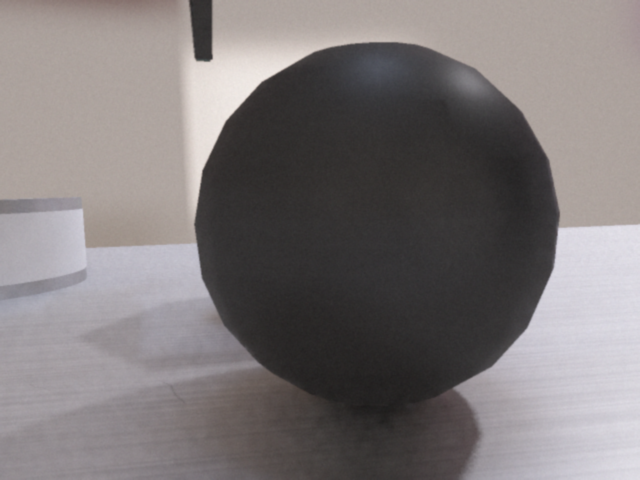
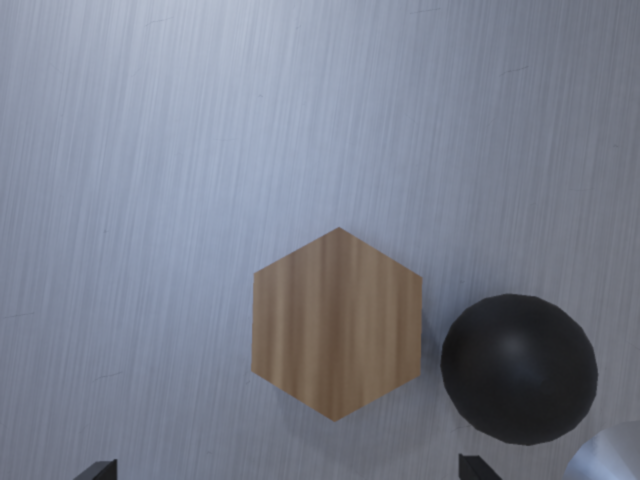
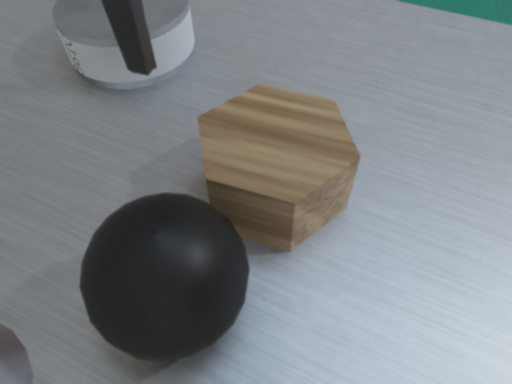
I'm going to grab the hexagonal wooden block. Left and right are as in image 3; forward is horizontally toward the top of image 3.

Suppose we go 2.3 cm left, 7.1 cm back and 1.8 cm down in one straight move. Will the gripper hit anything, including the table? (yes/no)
no
